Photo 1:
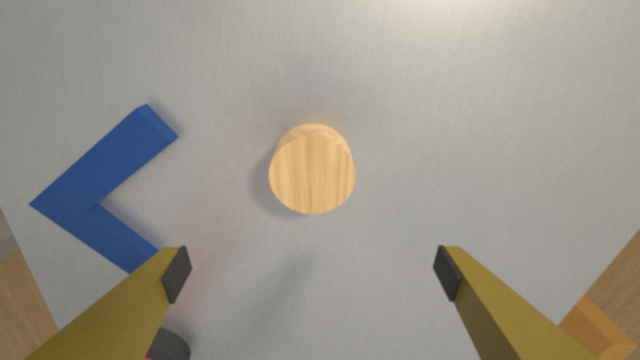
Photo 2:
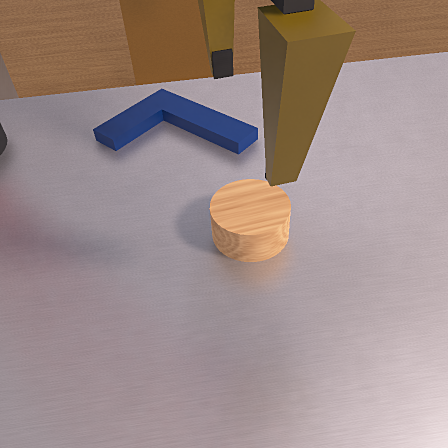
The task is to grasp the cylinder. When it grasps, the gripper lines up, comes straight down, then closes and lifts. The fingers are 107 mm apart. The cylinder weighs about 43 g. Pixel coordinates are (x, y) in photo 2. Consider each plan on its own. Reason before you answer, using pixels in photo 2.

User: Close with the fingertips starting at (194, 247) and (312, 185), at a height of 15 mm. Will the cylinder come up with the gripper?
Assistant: Way in: clear.
The fingers overlap it by 14 mm from their tips.
Width at the pads: 57 mm
Once gripped, the pads press on it head-on.
Weight: about 43 g
Center of mass: (250, 219), 1 mm horizontally from the middle of where it's gripped
The pads can hold that.
Answer: Yes

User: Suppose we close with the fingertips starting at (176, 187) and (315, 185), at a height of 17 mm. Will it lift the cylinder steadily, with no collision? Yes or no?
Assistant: Way in: clear.
The fingers overlap it by 11 mm from their tips.
They meet a corner or a slope.
That's too steep for friction to hold.
Answer: No

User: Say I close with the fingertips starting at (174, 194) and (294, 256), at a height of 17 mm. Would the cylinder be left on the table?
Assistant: Way in: clear.
The fingers overlap it by 11 mm from their tips.
Width at the pads: 53 mm
Once gripped, the pads press on it about 15° from head-on.
Weight: about 43 g
Center of mass: (250, 219), 14 mm horizontally from the middle of where it's gripped
The pads can hold that.
Answer: No.

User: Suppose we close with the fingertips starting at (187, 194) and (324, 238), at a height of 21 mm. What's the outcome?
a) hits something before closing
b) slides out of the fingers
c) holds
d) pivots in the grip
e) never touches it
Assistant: Way in: clear.
The fingers overlap it by 7 mm from their tips.
Width at the pads: 56 mm
Once gripped, the pads press on it head-on.
Weight: about 43 g
Center of mass: (250, 219), 2 mm horizontally from the middle of where it's gripped
The pads can hold that.
Answer: c

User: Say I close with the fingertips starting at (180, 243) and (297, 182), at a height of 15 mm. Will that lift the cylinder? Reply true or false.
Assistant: Way in: clear.
The fingers overlap it by 13 mm from their tips.
Width at the pads: 56 mm
Once gripped, the pads press on it about 5° from head-on.
Weight: about 43 g
Center of mass: (250, 219), 9 mm horizontally from the middle of where it's gripped
The pads can hold that.
Answer: true
